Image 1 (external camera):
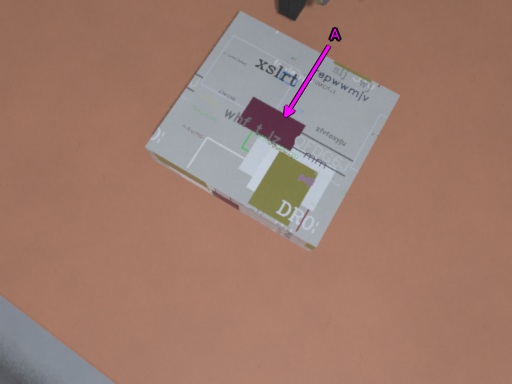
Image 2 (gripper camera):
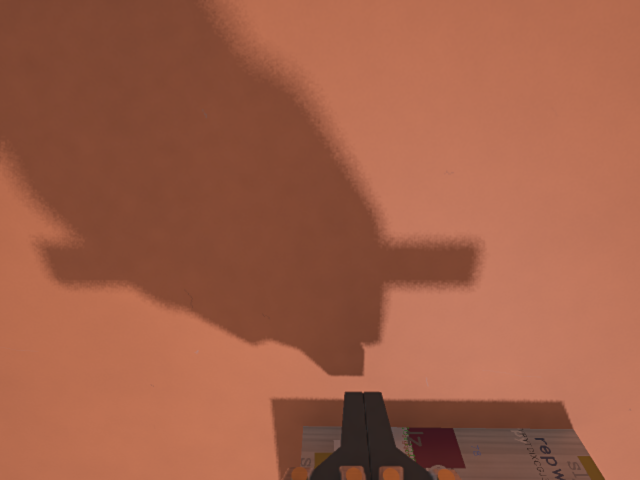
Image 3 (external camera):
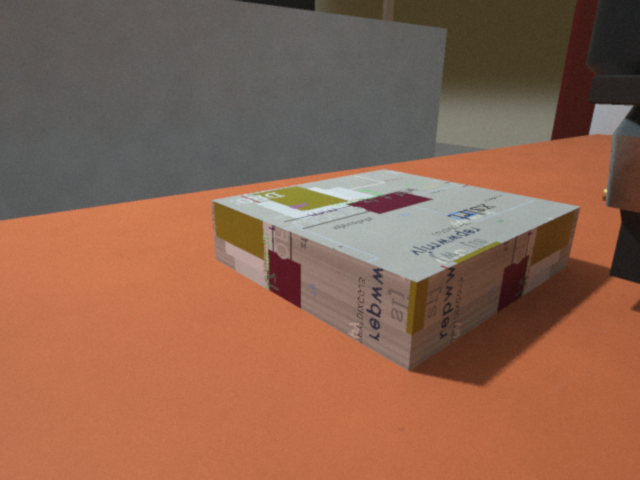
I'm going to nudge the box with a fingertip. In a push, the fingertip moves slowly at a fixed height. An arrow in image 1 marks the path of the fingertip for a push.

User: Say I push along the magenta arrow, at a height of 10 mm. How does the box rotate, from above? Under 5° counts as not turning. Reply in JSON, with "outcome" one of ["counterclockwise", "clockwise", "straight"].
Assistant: {"outcome": "straight"}
